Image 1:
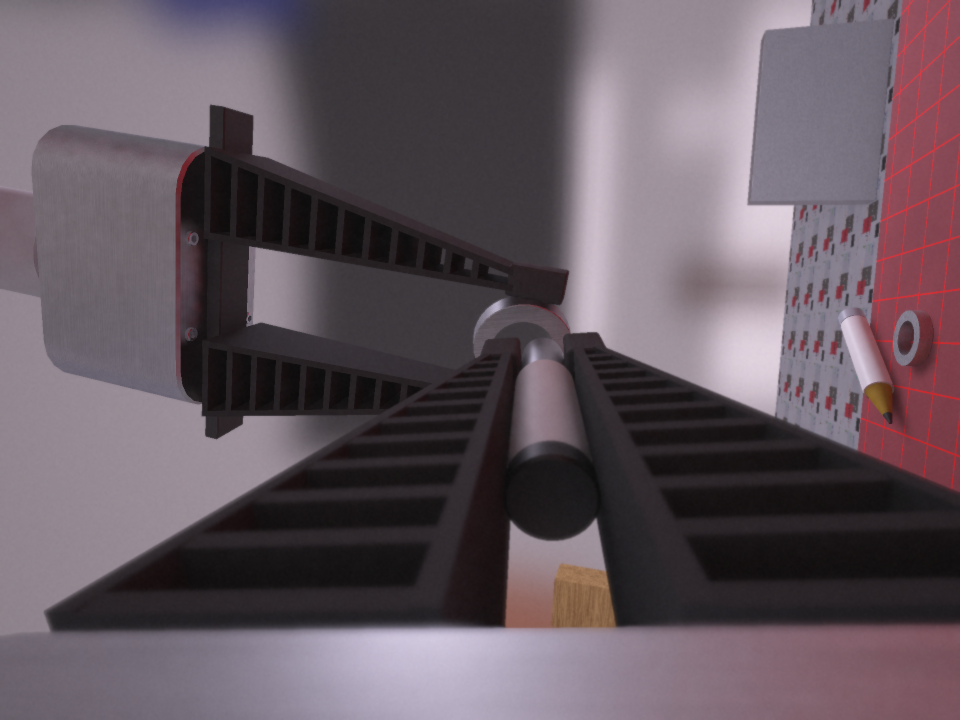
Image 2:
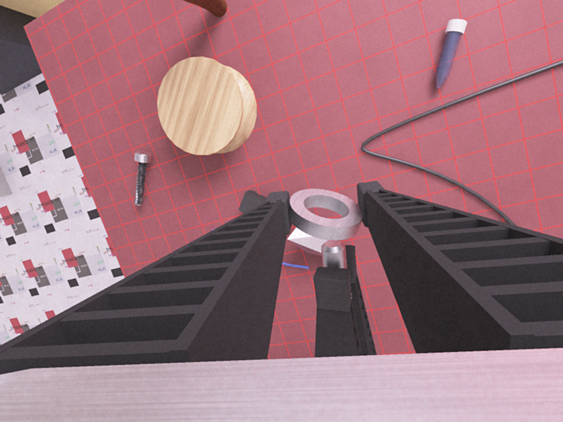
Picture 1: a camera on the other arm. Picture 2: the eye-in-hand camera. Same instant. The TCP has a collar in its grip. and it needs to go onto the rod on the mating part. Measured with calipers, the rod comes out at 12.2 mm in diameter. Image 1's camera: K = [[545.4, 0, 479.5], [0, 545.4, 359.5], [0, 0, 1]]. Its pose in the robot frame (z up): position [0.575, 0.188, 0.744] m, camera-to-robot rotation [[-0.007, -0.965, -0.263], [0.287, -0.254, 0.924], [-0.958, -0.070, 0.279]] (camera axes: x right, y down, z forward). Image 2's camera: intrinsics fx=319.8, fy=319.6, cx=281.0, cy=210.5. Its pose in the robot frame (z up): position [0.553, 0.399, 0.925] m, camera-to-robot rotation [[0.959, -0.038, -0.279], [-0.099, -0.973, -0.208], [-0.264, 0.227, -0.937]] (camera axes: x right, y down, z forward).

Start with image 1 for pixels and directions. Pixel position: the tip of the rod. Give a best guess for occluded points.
(542, 355)
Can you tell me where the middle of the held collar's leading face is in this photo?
(522, 349)
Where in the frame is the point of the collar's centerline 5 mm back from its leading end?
(522, 341)
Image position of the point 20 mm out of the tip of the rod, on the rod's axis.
(541, 340)
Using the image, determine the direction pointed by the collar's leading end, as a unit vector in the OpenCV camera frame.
[-0.02, 0.55, -0.84]
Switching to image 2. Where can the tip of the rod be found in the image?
(332, 243)
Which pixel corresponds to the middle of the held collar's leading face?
(323, 218)
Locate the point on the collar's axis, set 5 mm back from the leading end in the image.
(325, 209)
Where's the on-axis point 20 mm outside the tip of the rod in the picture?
(329, 206)
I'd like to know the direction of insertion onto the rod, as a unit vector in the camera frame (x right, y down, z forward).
[0.14, 0.91, 0.39]
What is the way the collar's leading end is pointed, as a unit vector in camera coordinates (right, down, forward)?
[-0.14, 0.85, 0.51]
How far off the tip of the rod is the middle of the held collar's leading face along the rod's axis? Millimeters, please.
16.7 mm
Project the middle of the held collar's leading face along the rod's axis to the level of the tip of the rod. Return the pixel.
(326, 249)
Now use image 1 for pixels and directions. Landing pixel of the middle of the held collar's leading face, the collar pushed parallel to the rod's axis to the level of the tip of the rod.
(521, 362)
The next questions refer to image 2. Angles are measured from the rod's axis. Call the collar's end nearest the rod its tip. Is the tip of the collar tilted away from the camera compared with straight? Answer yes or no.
yes
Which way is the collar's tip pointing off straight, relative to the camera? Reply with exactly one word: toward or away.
away
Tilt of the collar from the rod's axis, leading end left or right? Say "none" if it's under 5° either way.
Left
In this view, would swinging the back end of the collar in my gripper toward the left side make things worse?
No
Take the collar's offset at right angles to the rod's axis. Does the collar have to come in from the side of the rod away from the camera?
No
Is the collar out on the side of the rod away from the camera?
No
